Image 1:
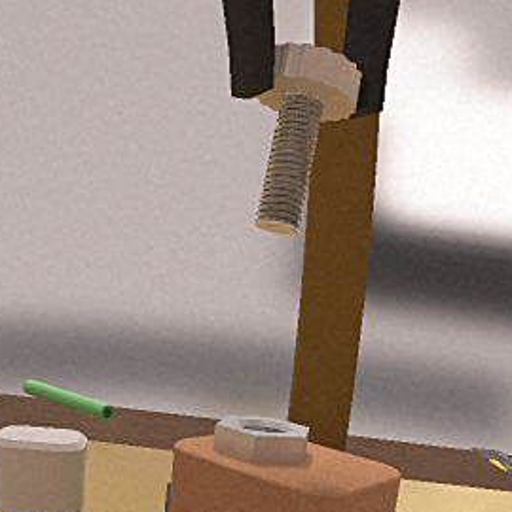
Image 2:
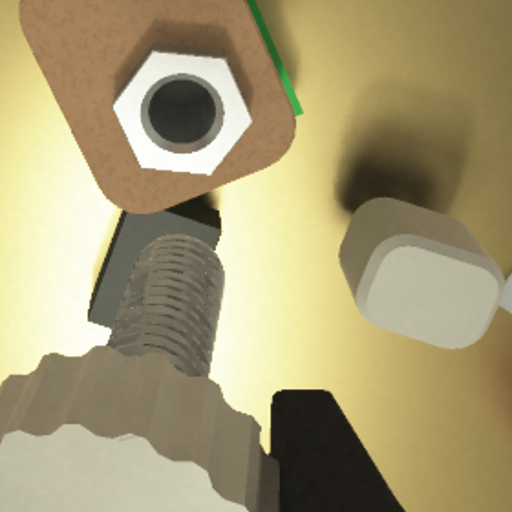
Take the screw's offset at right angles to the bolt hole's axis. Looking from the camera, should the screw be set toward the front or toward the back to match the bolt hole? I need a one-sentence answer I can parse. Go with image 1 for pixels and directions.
It should be set toward the front.
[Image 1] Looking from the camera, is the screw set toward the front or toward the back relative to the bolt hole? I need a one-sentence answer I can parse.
It is set toward the back.
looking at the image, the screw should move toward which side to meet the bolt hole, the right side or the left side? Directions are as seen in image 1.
the right side
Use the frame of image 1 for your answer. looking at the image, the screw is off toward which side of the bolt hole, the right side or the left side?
the left side
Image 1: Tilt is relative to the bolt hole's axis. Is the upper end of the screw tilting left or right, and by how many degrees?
Right, 6 degrees
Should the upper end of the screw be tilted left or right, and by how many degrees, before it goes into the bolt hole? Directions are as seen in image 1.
Left, 6 degrees
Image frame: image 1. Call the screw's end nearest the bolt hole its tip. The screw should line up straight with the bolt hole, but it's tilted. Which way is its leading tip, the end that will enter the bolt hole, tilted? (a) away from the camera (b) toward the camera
b
